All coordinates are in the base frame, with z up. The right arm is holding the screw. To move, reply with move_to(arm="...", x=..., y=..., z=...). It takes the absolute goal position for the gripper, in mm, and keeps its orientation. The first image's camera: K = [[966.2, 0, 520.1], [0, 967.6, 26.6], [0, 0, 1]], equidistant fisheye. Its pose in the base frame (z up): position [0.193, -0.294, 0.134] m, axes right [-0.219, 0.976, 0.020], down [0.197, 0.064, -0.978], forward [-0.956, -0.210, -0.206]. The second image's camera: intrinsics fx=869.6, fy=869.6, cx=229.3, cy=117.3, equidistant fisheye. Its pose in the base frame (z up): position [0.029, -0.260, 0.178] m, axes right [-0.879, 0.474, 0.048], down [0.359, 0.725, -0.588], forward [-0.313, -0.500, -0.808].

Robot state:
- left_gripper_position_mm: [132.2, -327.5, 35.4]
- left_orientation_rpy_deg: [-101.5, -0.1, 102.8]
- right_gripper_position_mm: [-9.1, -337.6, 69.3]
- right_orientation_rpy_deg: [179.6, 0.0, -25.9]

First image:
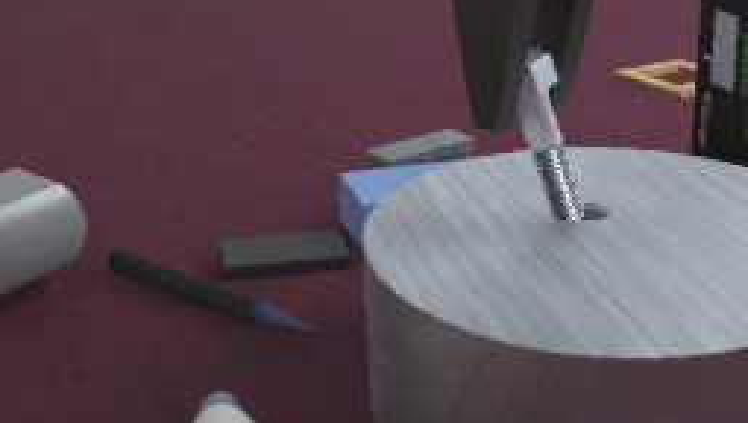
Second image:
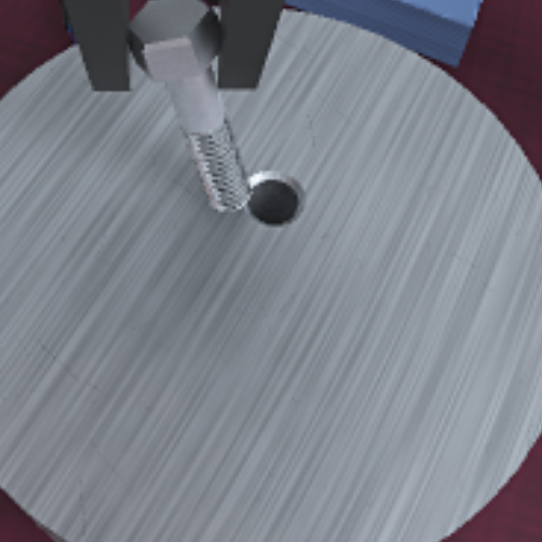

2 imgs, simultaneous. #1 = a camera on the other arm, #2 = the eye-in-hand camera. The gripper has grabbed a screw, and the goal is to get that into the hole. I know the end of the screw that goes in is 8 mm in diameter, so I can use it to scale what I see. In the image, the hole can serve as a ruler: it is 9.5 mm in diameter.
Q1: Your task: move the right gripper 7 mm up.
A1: move_to(arm="right", x=-9.1, y=-337.6, z=76.3)
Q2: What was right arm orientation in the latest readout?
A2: [179.6, 0.0, -25.9]
